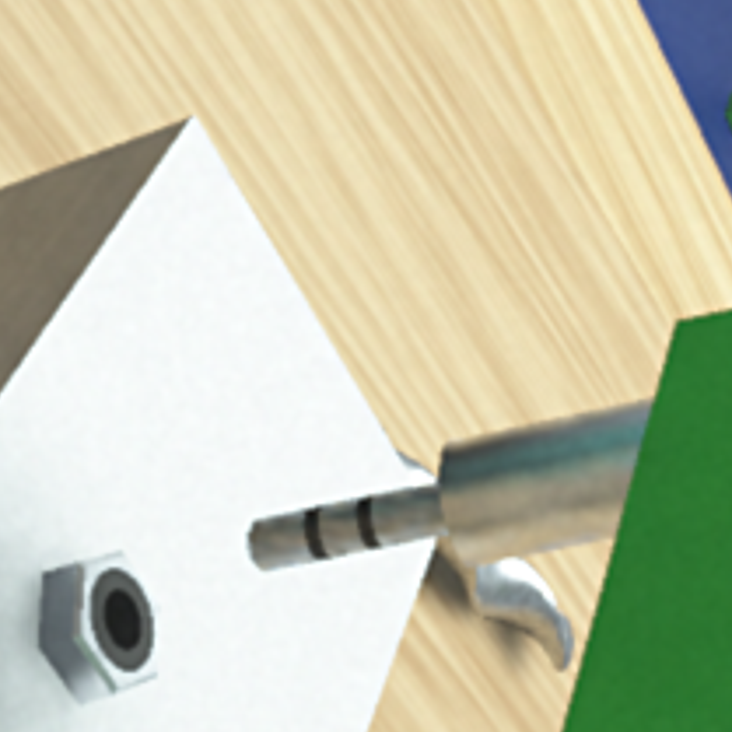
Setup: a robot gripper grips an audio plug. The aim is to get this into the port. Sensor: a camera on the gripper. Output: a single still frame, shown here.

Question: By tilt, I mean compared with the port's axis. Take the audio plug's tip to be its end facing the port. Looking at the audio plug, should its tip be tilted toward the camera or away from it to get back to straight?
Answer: away
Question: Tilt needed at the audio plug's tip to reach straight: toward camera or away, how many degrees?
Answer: Away, 8°
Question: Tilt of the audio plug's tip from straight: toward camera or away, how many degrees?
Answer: Toward, 8°
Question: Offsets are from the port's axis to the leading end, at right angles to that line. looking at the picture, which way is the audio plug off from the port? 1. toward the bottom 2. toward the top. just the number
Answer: 2
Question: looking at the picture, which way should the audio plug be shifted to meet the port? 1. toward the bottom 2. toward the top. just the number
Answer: 1
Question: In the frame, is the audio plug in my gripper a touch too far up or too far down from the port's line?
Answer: up
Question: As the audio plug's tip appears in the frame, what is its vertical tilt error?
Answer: Tip tilted up
